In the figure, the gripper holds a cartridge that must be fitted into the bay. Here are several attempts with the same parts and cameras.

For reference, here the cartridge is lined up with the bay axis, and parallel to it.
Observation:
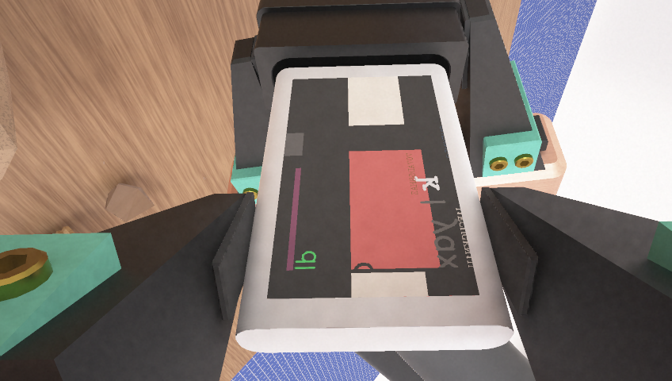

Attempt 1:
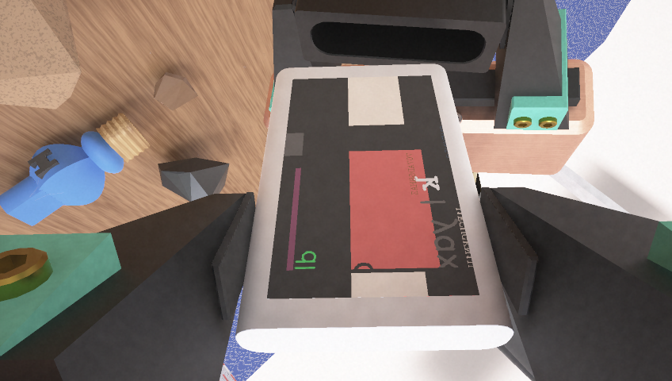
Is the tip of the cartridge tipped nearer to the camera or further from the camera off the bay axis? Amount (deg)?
Further, 18°
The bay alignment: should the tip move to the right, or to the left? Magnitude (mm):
Right, 8.2 mm
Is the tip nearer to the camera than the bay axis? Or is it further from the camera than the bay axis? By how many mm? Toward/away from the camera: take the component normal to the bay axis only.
Further, 0.1 mm
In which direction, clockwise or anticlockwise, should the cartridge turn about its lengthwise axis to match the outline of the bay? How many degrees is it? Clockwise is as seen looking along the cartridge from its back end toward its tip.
0°
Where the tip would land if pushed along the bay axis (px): [366, 41]
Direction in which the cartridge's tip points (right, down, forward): [0.00, -0.77, 0.64]
